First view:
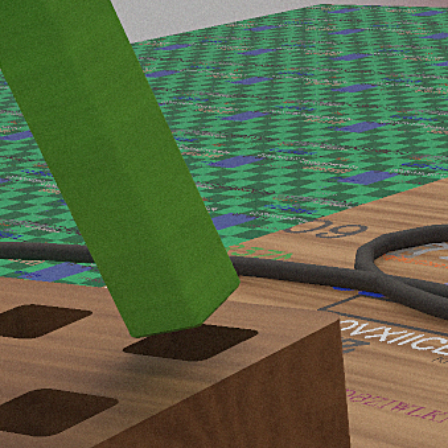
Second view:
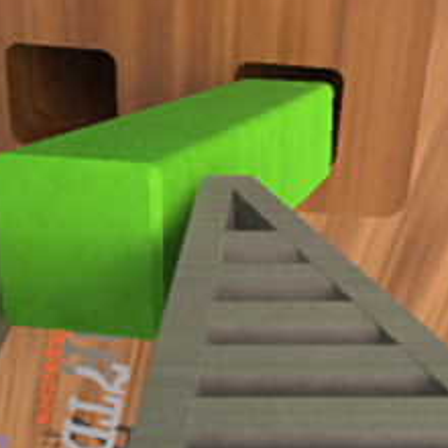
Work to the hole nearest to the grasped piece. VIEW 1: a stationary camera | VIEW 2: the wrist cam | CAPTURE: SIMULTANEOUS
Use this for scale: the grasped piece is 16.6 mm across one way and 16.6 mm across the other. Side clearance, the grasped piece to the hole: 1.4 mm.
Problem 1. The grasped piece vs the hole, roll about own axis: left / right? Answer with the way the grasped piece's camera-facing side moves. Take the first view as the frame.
right

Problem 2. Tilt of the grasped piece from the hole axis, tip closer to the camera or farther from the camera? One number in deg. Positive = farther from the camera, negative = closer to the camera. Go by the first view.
+3

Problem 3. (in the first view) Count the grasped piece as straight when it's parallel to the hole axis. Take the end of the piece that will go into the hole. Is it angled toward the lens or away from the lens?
Away from the lens

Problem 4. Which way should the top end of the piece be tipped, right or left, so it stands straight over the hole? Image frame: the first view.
It should be tipped right.

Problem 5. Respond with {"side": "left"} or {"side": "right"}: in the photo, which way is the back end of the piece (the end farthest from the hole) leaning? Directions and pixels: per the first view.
{"side": "left"}

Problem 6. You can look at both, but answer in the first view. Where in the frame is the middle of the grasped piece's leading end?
(187, 312)

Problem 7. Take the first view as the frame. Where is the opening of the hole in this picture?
(190, 341)

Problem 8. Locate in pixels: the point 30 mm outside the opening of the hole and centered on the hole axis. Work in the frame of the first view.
(173, 180)

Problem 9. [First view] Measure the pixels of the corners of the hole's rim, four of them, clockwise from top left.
(115, 351), (181, 321), (264, 331), (200, 362)

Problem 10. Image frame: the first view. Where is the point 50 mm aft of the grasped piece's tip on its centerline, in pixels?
(69, 63)

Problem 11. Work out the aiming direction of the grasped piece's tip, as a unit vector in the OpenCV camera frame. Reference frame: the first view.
[0.39, 0.87, 0.31]

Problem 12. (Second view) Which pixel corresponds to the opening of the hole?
(286, 116)

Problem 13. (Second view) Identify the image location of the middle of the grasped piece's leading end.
(285, 128)

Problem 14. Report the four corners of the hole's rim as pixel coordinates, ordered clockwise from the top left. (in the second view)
(235, 60), (345, 69), (335, 170), (230, 162)

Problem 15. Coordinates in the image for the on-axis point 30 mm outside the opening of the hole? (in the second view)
(282, 189)

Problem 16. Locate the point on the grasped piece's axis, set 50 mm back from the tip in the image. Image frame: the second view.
(187, 185)

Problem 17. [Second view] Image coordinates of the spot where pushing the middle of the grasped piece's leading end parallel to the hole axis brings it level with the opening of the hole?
(286, 117)

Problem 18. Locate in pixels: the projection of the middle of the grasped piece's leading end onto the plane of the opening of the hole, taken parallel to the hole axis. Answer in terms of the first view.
(190, 341)
